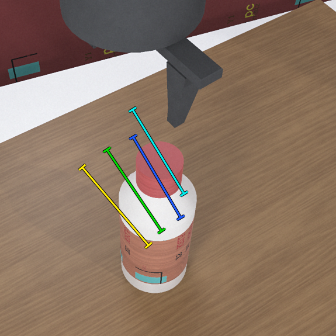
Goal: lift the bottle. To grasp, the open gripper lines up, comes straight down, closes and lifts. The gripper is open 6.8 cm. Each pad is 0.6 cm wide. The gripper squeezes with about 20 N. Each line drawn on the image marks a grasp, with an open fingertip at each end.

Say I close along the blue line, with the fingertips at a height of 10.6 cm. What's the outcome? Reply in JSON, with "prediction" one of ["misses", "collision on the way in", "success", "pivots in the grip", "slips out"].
{"prediction": "success"}
